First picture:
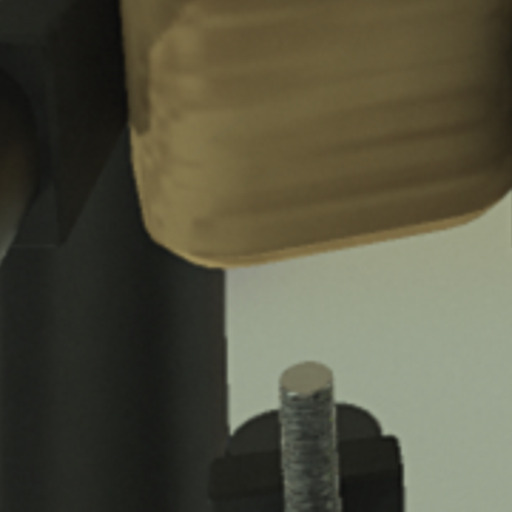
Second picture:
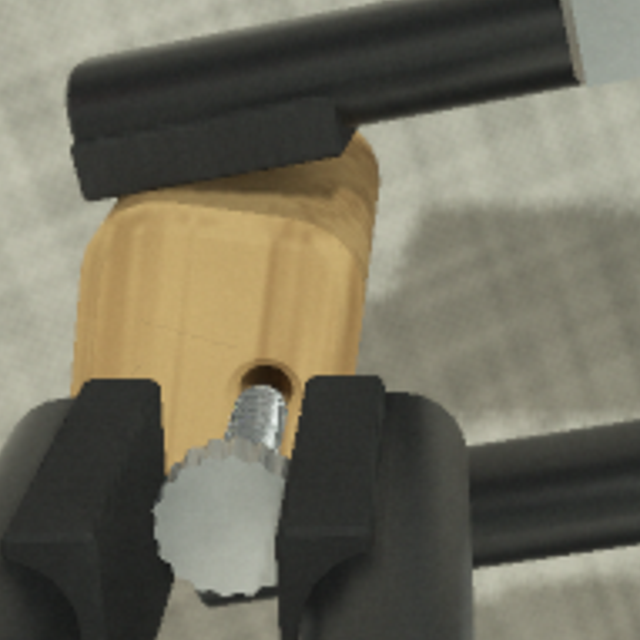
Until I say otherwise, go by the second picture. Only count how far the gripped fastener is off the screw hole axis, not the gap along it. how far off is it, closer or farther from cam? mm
closer, 5.0 mm
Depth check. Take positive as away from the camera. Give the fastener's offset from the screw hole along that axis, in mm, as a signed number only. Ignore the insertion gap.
-5.0
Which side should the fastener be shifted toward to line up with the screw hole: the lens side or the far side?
the far side
